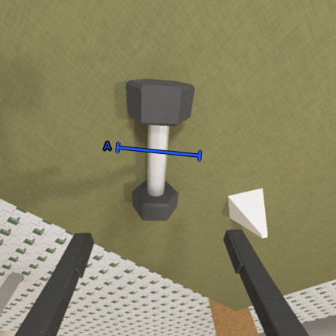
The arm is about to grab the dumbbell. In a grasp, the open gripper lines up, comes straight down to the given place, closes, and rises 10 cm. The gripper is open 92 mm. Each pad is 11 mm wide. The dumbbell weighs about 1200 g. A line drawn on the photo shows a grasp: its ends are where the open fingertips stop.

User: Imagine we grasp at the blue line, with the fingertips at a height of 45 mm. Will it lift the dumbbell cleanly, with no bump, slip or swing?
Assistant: No.
